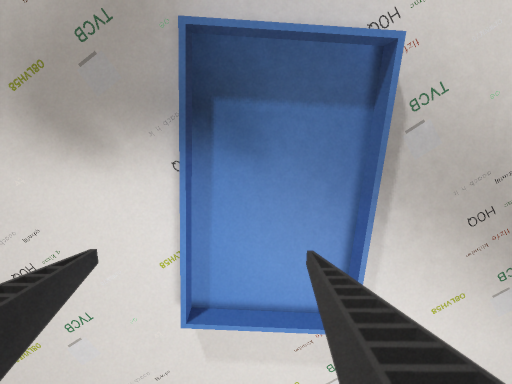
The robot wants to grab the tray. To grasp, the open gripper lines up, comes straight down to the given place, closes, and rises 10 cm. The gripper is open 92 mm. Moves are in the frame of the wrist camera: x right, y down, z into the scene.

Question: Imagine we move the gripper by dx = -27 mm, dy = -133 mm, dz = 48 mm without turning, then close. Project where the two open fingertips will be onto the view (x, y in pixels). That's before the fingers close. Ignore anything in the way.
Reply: [96, 19] and [248, 22]

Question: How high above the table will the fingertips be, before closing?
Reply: 7 mm

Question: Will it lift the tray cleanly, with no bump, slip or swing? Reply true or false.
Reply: false
